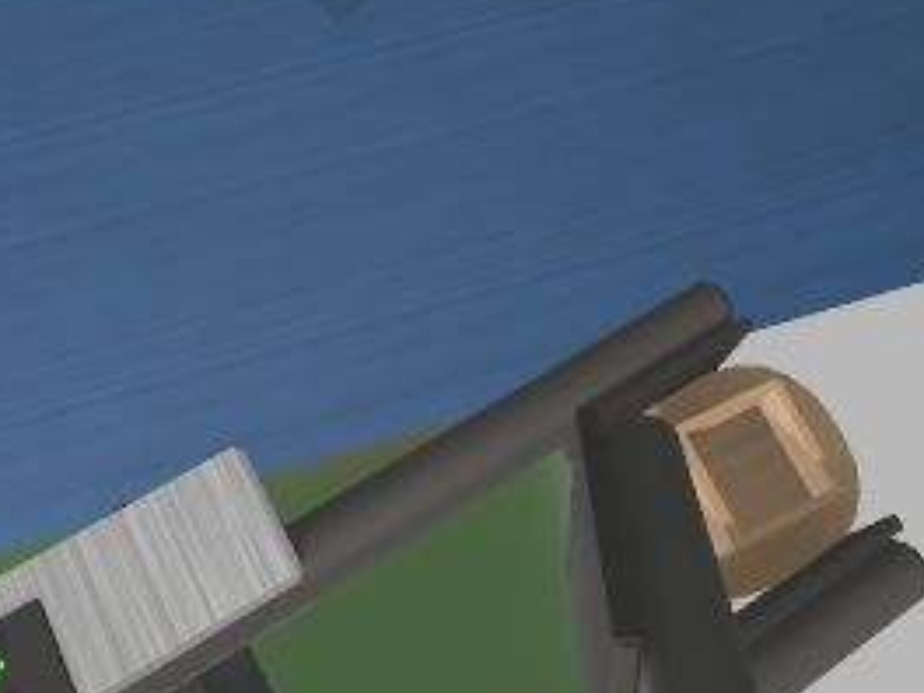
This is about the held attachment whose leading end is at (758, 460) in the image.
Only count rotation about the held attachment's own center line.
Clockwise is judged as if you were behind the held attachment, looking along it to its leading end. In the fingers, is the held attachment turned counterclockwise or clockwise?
counterclockwise
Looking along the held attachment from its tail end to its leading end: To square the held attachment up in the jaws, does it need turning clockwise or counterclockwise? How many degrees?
clockwise, 6 deg
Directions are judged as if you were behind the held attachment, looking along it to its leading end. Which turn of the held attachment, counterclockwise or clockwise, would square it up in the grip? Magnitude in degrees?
clockwise, 6 deg
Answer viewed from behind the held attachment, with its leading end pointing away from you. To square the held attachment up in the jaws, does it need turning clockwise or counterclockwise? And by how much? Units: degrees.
clockwise, 6 deg
